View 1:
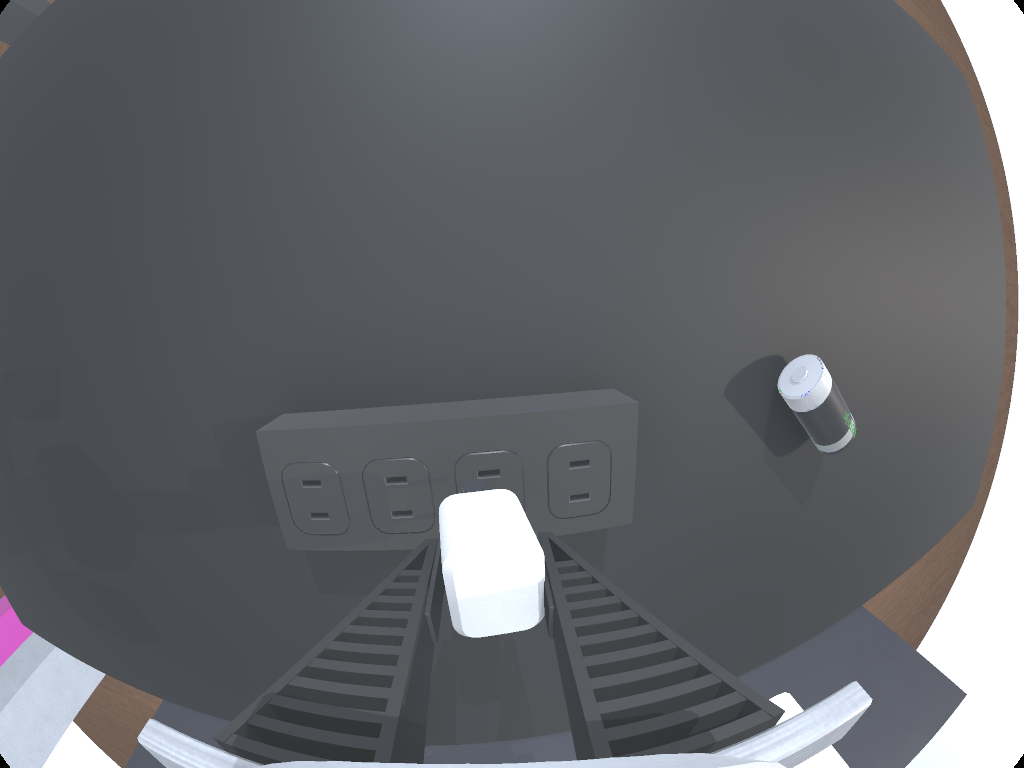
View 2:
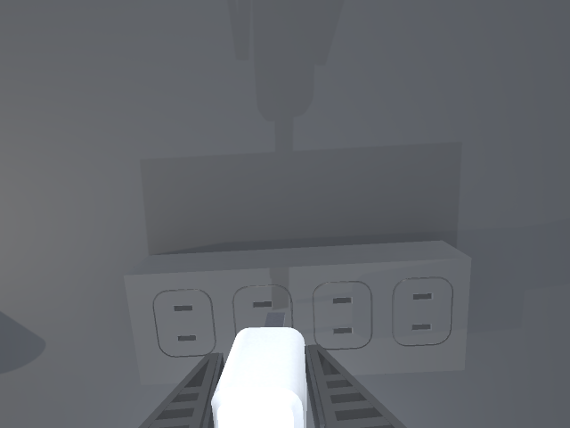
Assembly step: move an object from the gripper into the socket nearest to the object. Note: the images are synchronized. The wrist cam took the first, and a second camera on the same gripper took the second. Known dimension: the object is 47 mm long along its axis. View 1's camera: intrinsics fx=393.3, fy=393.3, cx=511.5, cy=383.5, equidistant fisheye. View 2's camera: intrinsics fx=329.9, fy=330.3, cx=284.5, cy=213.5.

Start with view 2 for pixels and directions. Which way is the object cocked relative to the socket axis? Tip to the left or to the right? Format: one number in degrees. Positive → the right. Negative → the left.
4
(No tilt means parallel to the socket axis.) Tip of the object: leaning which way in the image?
Right
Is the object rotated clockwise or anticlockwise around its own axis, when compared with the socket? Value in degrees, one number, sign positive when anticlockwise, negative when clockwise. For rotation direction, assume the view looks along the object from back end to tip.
0
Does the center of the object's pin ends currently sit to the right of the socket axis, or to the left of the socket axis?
Right
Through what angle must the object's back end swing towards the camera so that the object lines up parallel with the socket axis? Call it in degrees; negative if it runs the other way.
1
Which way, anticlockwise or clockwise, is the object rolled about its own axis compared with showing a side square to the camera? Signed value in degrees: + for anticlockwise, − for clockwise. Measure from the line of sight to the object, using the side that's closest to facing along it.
12
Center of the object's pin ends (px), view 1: (473, 500)
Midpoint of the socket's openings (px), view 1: (490, 491)
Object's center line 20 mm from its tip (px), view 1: (481, 533)
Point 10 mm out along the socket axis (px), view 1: (492, 505)
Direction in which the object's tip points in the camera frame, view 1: [-0.19, -0.18, 0.96]
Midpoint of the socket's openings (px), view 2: (263, 320)
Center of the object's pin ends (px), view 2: (277, 329)
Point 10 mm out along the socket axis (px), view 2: (261, 334)
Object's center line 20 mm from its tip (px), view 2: (271, 365)
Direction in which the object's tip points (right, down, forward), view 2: [0.08, -0.21, 0.98]
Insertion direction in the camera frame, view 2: [0.00, -0.20, 0.98]
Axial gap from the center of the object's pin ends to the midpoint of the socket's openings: 0.7 cm
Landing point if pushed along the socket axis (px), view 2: (278, 320)
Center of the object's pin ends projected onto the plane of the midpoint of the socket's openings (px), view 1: (473, 491)
